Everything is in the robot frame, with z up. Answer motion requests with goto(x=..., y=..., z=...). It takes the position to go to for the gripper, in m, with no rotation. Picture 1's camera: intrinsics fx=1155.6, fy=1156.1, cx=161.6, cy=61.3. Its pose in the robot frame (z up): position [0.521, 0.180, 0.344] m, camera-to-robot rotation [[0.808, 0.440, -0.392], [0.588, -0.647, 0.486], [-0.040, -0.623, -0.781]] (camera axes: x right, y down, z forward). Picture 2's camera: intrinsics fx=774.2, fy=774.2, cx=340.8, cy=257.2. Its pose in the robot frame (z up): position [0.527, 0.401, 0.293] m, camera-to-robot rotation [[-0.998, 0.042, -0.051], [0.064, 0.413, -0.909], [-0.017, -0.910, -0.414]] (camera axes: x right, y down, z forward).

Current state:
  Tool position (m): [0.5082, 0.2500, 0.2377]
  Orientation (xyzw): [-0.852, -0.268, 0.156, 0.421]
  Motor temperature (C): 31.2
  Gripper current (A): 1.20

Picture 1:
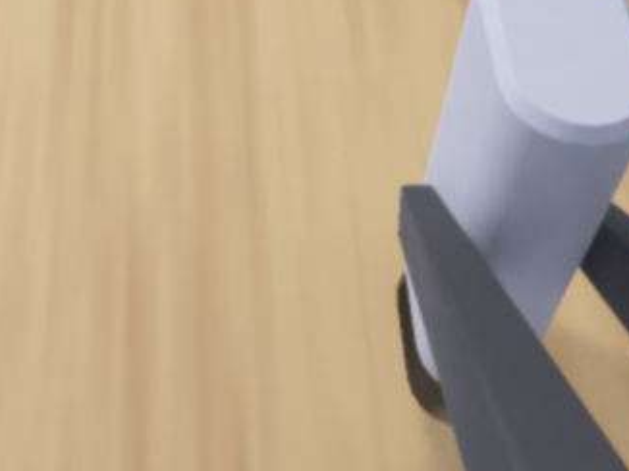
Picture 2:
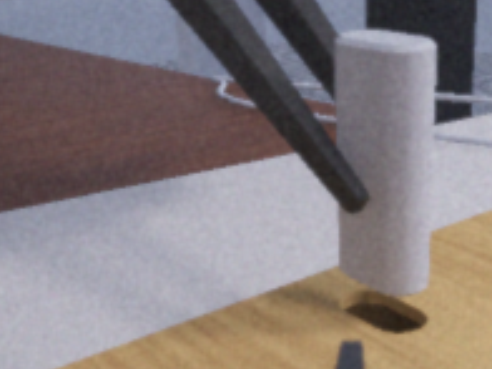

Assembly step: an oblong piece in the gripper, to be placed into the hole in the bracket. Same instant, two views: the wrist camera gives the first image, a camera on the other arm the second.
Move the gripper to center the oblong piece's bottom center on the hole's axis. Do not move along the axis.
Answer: goto(x=0.5082, y=0.2501, z=0.2377)

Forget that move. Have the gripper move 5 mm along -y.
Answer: goto(x=0.5082, y=0.2450, z=0.2377)
